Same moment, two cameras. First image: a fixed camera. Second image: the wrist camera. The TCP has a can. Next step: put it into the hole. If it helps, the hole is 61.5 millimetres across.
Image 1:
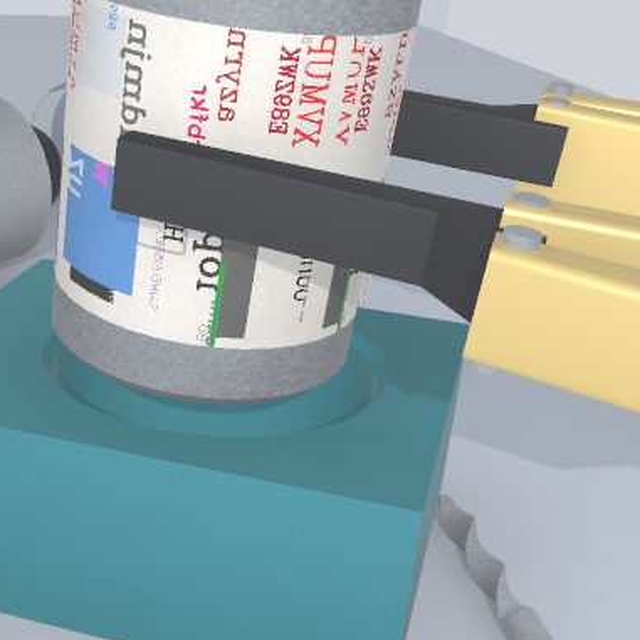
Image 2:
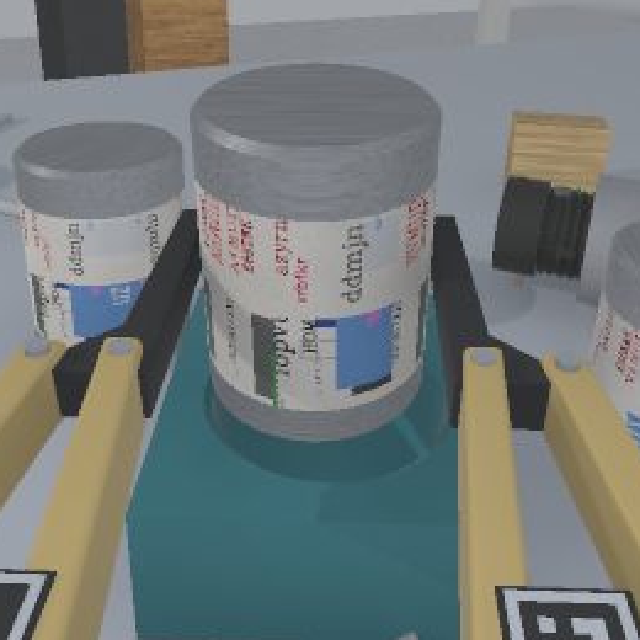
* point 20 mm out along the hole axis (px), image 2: [332, 326]
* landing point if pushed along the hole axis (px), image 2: [316, 385]
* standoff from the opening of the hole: 5.0 mm
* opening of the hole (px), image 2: [330, 392]
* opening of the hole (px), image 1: [215, 356]
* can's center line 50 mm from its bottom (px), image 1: [236, 62]
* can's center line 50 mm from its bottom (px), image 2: [316, 201]
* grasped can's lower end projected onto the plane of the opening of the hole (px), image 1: [197, 360]
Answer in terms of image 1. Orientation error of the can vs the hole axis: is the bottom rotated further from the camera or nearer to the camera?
further
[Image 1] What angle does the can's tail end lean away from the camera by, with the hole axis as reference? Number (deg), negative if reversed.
-3
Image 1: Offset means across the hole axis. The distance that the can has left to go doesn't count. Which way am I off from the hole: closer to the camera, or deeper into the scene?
Closer to the camera.
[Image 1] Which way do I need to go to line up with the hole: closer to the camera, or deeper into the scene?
Deeper into the scene.
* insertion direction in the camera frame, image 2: [-0.04, 0.92, 0.40]
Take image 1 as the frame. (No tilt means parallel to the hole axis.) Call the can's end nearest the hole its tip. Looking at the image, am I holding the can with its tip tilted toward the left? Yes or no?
Yes
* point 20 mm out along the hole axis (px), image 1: [221, 255]
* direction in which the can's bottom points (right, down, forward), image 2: [-0.01, 0.88, 0.47]
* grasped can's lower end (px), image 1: [198, 336]
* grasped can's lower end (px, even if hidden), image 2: [317, 370]
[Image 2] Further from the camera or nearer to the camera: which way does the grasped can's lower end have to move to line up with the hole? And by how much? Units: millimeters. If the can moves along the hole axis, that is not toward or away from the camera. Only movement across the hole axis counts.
nearer, 2.4 mm
